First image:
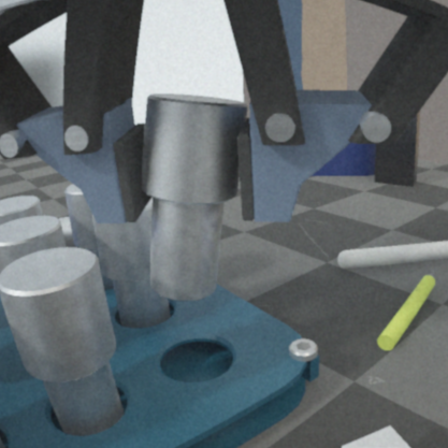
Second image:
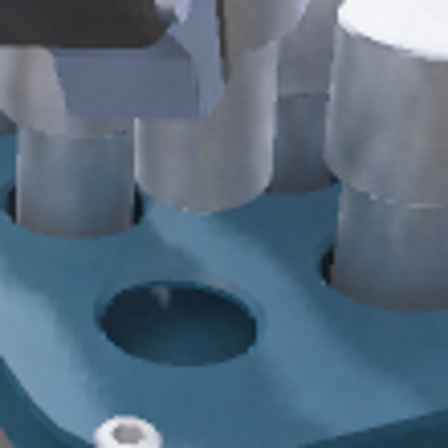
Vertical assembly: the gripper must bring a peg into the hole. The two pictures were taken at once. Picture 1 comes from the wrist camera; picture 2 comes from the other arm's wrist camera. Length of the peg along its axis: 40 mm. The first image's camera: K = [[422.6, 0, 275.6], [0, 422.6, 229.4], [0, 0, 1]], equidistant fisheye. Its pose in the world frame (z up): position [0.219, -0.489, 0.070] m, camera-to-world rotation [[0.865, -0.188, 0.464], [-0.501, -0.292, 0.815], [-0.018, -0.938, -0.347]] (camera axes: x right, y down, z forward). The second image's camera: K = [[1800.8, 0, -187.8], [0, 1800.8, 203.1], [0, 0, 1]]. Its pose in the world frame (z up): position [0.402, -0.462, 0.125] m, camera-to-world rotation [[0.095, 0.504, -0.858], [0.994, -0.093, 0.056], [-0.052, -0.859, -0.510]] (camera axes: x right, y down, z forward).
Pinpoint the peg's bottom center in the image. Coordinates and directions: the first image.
(183, 287)
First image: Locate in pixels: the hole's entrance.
(195, 356)
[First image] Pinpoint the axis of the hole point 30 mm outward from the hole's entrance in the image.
(180, 235)
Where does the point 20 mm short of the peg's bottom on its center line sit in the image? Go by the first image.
(188, 197)
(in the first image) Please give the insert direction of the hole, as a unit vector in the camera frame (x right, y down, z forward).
[0.02, 0.94, 0.35]
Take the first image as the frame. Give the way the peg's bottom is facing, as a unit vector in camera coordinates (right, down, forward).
[-0.14, 0.93, 0.34]
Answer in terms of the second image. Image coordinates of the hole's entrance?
(179, 316)
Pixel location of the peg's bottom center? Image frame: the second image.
(202, 175)
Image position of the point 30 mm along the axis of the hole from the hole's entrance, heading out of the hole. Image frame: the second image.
(194, 74)
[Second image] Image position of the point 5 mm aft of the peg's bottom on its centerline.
(203, 138)
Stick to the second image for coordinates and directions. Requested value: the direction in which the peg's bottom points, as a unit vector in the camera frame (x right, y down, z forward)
[0.12, 0.77, 0.62]
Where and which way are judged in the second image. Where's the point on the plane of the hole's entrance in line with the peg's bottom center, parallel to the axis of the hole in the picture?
(193, 313)
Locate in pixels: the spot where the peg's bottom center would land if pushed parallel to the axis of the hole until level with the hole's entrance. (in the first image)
(192, 352)
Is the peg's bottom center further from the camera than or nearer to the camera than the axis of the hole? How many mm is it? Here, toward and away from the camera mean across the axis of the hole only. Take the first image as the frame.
2 mm further
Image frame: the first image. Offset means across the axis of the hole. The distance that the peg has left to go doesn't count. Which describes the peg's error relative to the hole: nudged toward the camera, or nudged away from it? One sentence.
It's nudged away from the camera.
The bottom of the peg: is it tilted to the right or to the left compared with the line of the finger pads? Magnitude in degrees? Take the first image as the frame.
9° left
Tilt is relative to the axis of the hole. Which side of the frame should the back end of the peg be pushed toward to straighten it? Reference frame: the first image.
Left
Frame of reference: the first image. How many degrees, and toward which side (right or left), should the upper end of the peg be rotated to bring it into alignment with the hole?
9° to the left
